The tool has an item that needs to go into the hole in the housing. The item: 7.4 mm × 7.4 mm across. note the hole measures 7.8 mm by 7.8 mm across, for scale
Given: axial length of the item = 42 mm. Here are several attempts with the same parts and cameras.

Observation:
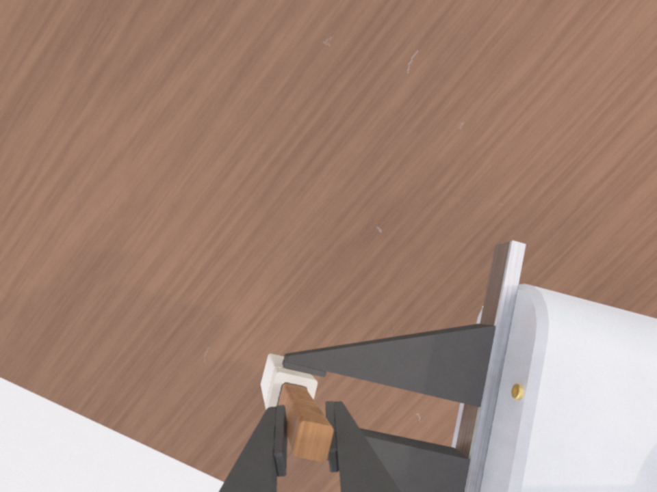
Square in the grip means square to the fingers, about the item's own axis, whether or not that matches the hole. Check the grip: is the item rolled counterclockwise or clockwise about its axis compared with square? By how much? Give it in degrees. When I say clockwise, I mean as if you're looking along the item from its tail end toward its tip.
18° clockwise
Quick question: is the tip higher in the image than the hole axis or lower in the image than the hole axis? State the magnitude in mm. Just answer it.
0.0 mm
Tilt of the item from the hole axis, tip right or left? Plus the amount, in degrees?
0°
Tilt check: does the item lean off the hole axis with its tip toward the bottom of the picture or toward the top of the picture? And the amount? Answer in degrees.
0°
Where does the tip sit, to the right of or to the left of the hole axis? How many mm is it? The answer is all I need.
0.0 mm
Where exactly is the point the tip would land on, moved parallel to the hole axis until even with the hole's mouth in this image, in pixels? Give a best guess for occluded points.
(292, 397)

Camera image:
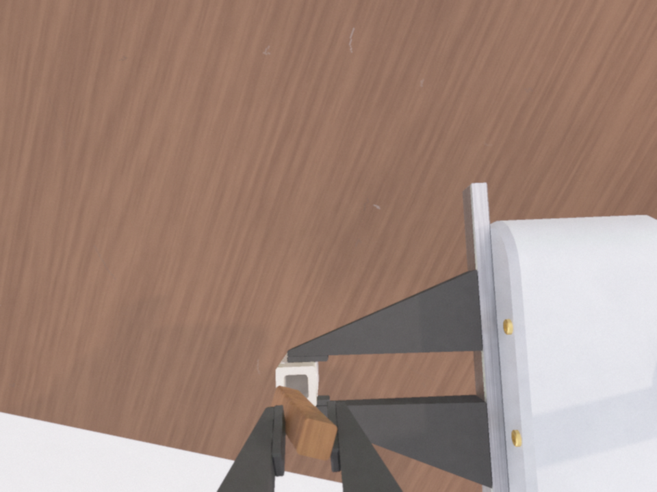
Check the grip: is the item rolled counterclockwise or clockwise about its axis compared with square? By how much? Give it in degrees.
21° clockwise
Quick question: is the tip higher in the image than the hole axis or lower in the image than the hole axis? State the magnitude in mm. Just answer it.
1.4 mm lower
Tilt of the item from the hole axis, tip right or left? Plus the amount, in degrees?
14° left
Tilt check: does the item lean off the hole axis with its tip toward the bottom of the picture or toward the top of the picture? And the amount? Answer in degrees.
1° down
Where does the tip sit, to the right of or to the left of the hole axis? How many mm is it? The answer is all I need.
2.3 mm left
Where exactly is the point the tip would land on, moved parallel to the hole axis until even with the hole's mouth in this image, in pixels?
(288, 391)

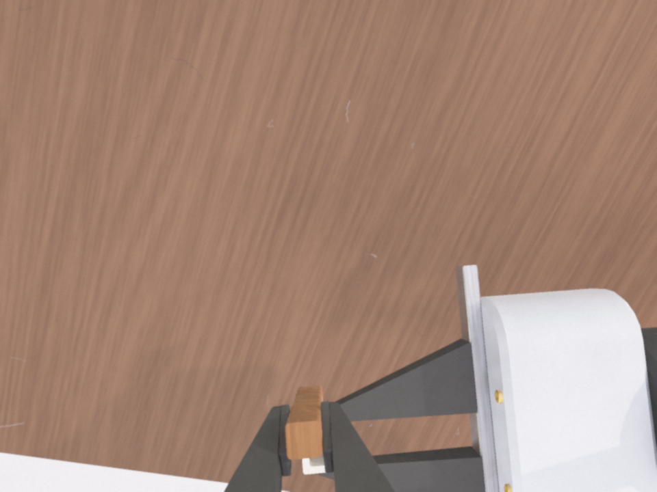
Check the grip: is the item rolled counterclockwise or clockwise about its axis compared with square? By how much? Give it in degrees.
0°
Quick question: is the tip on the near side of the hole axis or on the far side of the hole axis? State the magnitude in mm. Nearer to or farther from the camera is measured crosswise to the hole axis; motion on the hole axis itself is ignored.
29.8 mm to the near side
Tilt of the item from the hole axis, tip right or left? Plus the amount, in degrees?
2° right
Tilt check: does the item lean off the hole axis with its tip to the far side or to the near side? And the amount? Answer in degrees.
2° to the far side
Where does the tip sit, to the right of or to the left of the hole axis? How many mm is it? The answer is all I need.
2.4 mm left
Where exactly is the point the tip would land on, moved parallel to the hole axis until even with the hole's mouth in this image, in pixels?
(310, 374)

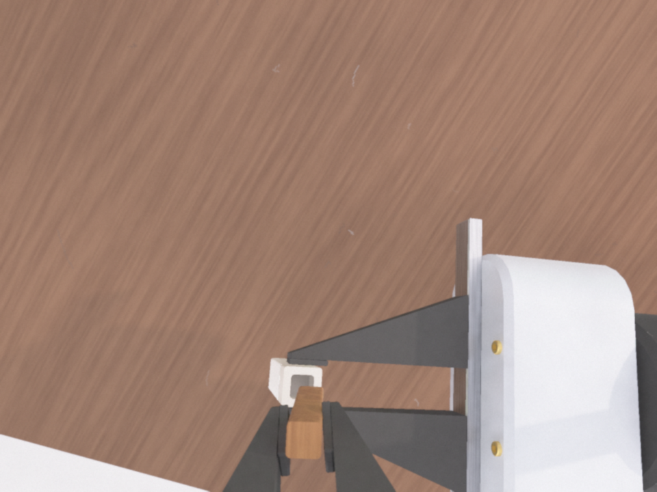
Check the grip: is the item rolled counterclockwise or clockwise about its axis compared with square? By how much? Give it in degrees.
7° clockwise
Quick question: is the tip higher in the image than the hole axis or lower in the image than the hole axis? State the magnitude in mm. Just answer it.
1.5 mm lower
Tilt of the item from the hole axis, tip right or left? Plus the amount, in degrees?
12° right
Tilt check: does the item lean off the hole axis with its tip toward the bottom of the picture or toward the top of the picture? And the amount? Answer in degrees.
3° up
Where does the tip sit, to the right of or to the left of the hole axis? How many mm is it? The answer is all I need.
0.2 mm left
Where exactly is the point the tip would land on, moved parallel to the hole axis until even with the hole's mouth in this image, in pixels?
(301, 391)

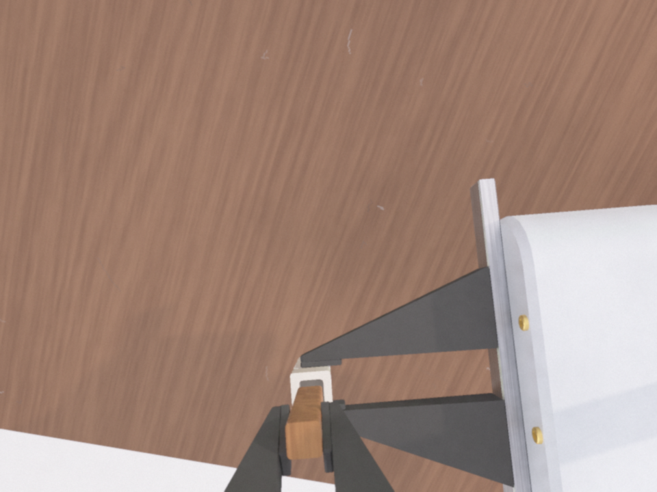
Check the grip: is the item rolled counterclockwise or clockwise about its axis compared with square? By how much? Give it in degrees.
0°
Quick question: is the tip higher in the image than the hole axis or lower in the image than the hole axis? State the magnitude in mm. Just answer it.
0.0 mm
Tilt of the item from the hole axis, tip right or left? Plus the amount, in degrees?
0°
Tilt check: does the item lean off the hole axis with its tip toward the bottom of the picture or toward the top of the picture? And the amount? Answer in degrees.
0°
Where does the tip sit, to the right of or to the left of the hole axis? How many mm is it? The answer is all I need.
0.0 mm
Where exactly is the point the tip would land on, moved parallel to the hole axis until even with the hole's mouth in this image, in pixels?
(311, 392)

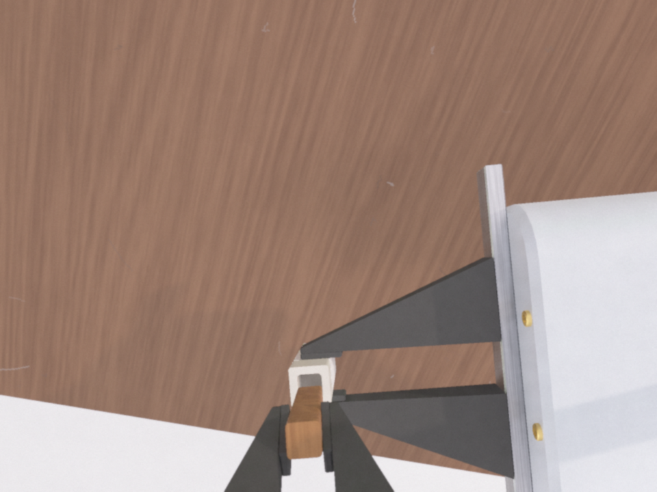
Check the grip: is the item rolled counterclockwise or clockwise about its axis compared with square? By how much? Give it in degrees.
0°
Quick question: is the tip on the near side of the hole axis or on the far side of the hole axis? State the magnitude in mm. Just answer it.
0.5 mm to the far side
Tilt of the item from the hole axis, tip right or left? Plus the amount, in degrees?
1° left
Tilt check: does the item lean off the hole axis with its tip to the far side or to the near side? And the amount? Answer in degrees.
6° to the far side
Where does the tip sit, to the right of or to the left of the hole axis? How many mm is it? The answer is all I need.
1.3 mm right
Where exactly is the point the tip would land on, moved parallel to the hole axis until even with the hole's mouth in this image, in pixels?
(313, 389)

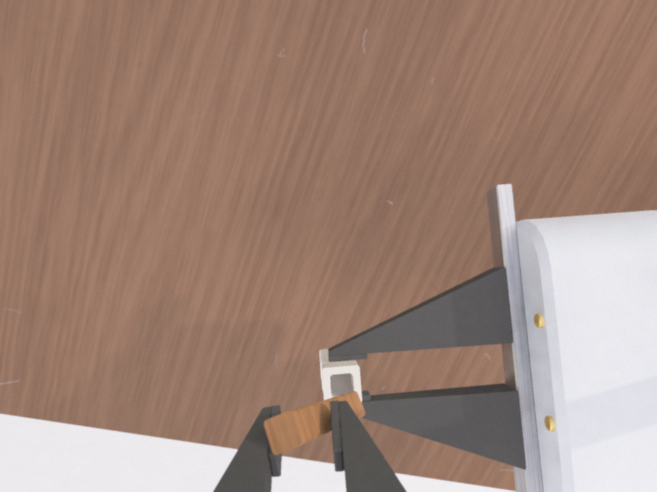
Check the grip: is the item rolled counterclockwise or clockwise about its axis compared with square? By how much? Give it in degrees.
17° counterclockwise
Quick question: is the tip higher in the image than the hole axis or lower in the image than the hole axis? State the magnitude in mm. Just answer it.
1.0 mm lower
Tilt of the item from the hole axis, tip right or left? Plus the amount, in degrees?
25° right
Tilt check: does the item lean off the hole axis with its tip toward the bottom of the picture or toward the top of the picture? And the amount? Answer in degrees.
6° down
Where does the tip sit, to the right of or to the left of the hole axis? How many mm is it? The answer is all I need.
0.8 mm right
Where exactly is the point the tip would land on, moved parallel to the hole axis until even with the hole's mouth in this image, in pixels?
(344, 388)
